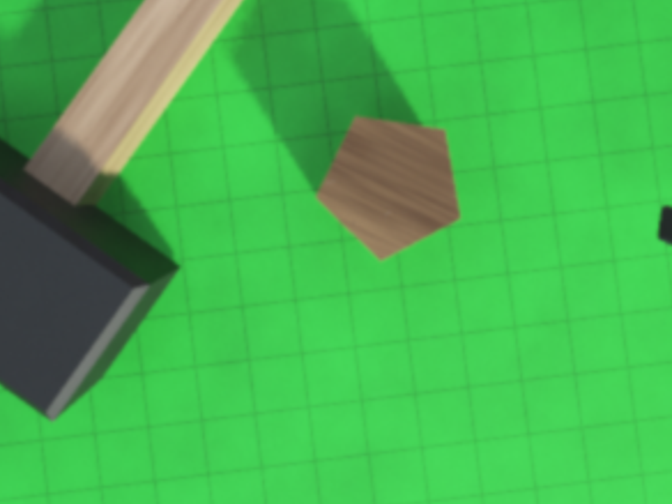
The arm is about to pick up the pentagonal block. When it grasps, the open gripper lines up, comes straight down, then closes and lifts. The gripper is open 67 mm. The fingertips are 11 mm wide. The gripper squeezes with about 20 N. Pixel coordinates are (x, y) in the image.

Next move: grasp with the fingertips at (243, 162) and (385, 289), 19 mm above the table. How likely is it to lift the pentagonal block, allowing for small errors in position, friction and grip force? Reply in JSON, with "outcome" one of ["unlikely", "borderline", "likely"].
{"outcome": "unlikely"}
